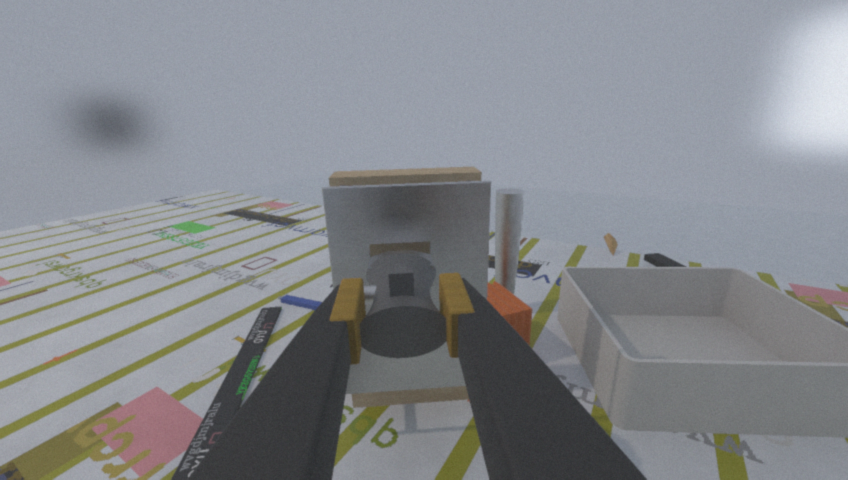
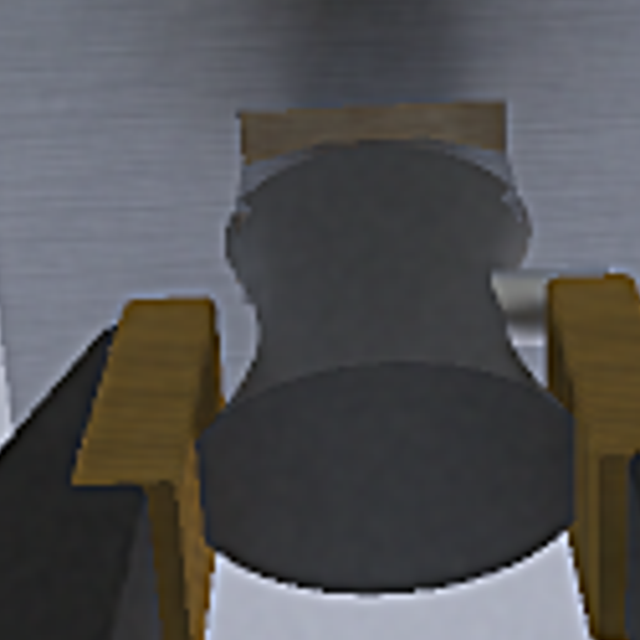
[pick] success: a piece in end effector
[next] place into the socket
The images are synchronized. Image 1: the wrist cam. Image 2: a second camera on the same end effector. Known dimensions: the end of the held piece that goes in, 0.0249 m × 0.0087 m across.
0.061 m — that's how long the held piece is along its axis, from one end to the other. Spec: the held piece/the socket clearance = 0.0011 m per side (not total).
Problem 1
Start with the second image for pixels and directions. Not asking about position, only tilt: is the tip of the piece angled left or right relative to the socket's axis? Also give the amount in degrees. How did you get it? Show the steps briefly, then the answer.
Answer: Tip at [375, 156]
50 mm back along its center line: [385, 396]
If it were straight, that would be at [385, 396]
The difference has a component of 0.0 px left
At about 13.74 px/mm, that's 0.0 / 13.74 = 0.0 mm
Its rear end leans asin(0.0 / 50) = 0° that way
=> 0°
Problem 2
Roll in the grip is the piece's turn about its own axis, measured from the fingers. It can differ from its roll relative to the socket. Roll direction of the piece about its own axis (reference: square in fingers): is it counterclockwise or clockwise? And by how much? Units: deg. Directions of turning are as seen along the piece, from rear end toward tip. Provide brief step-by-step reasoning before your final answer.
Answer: Across its tip, its midline runs from [323, 159] to [426, 154]
Square in the fingers, that would run from [323, 159] to [426, 154]
So it's rolled about 0°
=> 0°
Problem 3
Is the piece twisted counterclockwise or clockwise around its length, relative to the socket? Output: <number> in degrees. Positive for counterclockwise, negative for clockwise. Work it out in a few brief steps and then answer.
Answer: Across its tip, its midline runs from [323, 159] to [426, 154]
Matched to the socket, that would run from [323, 159] to [426, 154]
So it's rolled about 0°
=> 0
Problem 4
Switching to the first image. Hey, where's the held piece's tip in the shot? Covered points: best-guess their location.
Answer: [400, 254]
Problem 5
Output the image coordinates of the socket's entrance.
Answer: [400, 254]
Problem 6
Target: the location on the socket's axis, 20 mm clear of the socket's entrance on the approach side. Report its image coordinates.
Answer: [401, 273]
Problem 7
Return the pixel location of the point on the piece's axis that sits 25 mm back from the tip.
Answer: [401, 278]
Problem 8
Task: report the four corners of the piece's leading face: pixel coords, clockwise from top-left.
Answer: [388, 251], [412, 250], [412, 257], [388, 258]
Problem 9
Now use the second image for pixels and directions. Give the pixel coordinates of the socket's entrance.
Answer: [375, 156]
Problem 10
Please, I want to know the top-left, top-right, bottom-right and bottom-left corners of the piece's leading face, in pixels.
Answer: [322, 142], [426, 137], [427, 171], [324, 176]
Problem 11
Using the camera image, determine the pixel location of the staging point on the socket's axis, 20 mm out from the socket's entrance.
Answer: [378, 233]
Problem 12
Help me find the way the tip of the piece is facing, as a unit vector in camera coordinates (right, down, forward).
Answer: [-0.07, -0.32, 0.94]
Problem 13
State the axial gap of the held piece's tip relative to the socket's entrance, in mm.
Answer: 0.1 mm
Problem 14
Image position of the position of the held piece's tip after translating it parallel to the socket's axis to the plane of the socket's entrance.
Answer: [375, 156]
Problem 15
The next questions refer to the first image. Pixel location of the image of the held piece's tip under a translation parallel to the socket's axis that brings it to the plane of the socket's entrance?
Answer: [400, 254]
